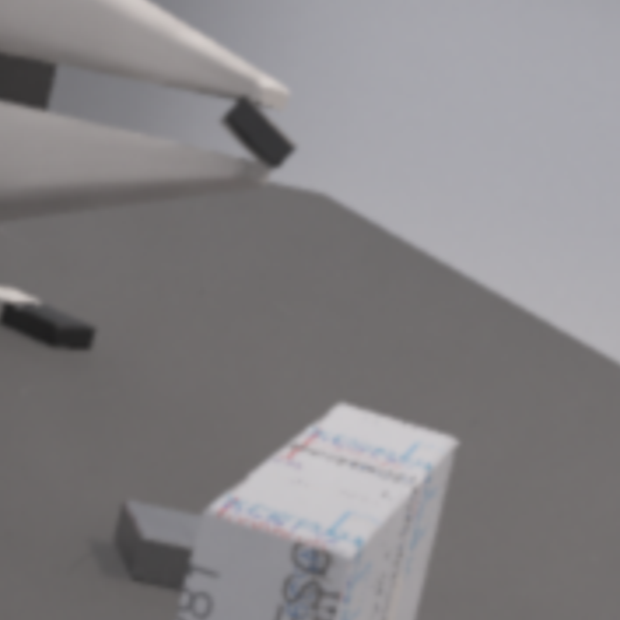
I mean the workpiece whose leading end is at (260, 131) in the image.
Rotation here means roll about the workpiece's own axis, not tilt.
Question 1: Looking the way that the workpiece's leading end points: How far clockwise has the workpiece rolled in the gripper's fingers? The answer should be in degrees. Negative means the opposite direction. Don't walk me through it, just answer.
-30
